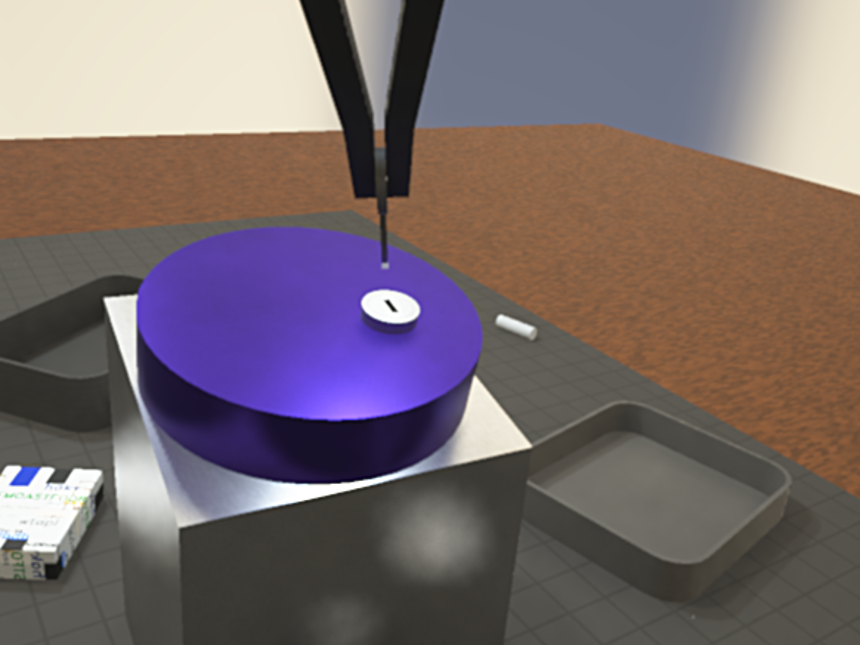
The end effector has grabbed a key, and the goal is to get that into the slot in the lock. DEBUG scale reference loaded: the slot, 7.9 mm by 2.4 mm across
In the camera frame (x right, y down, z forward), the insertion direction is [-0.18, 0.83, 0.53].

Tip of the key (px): (385, 267)
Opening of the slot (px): (390, 306)
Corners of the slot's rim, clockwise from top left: (382, 299), (389, 299), (399, 312), (392, 313)
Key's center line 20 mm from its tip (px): (382, 207)
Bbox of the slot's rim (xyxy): [382, 299, 399, 313]
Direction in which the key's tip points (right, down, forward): [0.01, 0.89, 0.46]
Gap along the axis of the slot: 9 mm
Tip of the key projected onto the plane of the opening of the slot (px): (381, 290)
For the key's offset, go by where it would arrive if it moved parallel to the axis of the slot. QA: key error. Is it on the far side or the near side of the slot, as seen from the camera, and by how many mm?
Far side, 9 mm
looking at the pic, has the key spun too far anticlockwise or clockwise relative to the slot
clockwise
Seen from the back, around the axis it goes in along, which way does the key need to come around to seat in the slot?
Counterclockwise
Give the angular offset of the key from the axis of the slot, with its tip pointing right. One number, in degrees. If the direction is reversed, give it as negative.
+11
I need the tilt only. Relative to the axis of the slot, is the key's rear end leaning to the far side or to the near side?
Far side
